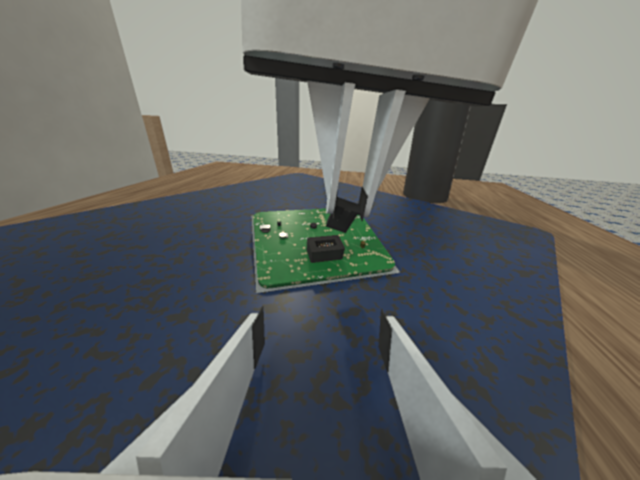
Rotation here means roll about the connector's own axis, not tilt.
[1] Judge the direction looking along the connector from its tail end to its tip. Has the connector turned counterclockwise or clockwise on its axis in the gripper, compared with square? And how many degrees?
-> clockwise, 8.7 degrees
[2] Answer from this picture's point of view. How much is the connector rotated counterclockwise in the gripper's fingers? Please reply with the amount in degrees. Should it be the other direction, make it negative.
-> -8.7
